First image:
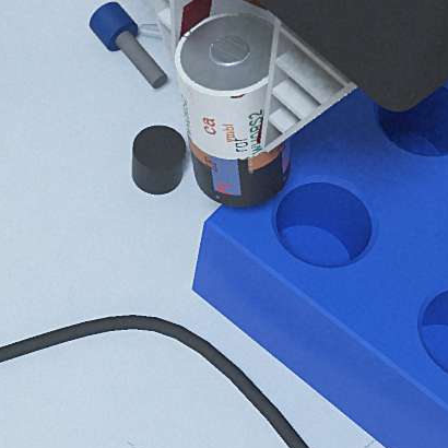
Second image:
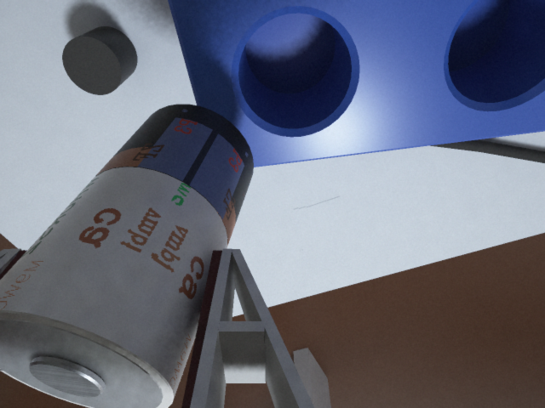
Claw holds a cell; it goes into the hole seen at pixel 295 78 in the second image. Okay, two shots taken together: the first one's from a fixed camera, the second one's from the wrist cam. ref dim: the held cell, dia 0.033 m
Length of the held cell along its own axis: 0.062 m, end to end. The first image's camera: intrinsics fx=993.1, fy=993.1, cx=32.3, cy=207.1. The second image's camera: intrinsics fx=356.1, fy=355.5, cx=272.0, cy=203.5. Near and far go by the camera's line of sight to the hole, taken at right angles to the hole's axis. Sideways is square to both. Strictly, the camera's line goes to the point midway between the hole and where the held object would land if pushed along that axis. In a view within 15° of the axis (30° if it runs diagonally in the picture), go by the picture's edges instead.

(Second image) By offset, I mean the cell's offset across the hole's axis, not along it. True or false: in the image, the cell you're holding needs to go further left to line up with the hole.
False
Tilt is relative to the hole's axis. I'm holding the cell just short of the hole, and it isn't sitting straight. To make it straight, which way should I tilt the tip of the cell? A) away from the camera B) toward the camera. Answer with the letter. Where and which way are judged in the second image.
A
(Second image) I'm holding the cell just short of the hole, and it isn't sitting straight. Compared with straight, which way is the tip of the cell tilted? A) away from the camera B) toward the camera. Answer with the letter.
B
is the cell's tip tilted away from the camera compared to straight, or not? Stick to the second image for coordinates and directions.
no
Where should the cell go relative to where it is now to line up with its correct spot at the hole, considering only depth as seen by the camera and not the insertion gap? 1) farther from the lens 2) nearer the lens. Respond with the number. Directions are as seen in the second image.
2
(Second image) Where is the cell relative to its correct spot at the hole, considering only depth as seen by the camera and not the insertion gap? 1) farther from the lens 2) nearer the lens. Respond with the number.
1
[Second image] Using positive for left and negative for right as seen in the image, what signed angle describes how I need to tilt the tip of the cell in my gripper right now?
9°
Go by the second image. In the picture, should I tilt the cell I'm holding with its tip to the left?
Yes
